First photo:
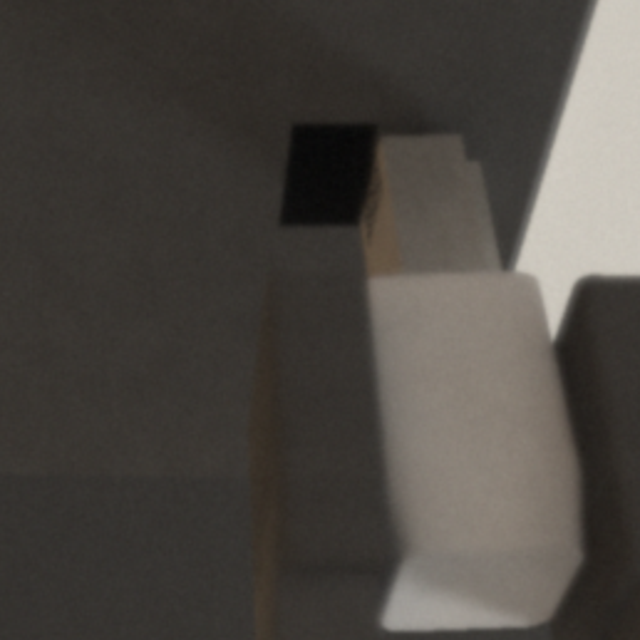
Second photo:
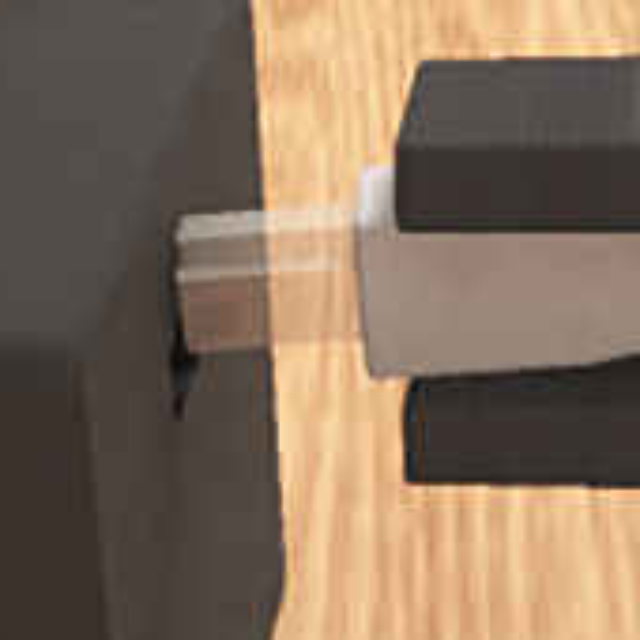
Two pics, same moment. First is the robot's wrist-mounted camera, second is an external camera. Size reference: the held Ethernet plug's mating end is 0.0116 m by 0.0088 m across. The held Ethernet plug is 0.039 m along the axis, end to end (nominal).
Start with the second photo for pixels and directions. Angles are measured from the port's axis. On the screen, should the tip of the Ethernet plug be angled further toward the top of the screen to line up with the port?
Yes
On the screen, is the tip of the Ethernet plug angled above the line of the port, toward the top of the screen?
No
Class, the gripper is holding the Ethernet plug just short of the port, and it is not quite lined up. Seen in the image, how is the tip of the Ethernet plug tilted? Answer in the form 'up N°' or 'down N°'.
down 5°
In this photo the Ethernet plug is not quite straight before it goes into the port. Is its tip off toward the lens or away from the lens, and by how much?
Toward the lens, 2°
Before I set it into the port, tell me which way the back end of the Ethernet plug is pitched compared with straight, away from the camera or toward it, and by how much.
Away from the camera by 2°
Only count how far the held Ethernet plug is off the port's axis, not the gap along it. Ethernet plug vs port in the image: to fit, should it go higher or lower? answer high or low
low
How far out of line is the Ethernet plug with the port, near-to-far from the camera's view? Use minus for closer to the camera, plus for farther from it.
-3 mm
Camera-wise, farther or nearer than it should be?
Nearer
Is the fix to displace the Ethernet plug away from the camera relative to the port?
Yes
